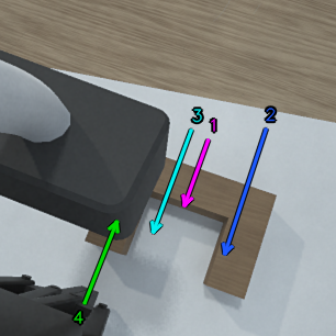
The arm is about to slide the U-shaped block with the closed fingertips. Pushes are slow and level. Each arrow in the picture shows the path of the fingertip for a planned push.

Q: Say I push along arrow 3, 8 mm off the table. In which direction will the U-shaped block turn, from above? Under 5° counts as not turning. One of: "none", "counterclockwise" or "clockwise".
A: counterclockwise
